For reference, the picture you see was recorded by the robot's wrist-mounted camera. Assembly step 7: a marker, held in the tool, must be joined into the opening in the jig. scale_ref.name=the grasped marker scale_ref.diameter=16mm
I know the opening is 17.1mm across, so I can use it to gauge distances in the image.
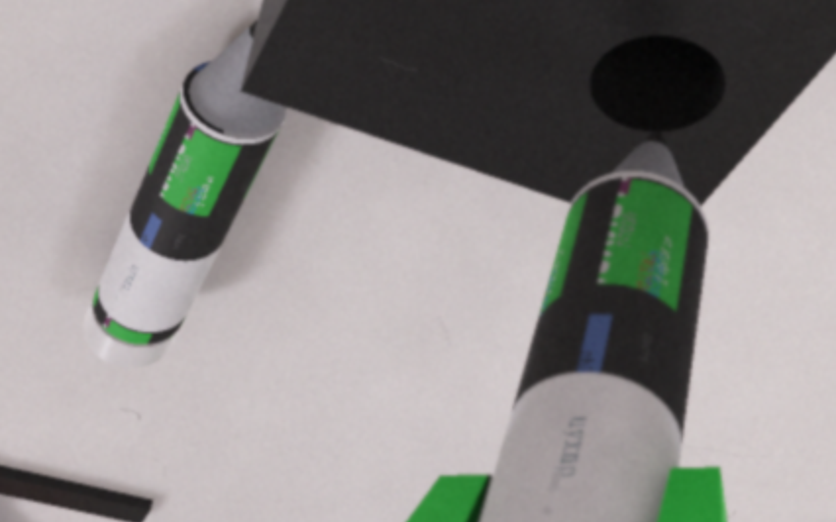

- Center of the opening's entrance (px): (657, 85)
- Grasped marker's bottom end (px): (656, 136)
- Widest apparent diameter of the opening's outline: 136 px
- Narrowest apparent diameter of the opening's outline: 96 px
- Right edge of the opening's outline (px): (725, 83)
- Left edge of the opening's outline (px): (589, 86)
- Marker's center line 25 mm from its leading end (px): (632, 254)
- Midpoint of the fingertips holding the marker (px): (584, 485)
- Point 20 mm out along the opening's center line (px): (660, 206)
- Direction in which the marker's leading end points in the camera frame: [0.06, -0.52, 0.85]
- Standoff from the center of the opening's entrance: 7.8 mm
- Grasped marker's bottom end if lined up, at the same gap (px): (658, 130)
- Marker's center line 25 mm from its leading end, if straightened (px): (660, 300)
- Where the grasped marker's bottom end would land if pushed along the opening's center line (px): (655, 91)

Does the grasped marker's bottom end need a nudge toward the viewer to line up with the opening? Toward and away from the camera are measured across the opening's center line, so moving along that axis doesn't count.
Yes

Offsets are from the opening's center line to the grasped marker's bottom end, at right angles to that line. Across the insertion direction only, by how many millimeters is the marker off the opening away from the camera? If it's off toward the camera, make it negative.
+1.0 mm

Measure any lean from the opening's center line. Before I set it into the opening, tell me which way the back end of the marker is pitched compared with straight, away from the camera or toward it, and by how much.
Toward the camera by 16°

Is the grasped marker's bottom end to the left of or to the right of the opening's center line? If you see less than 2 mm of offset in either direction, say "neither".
neither
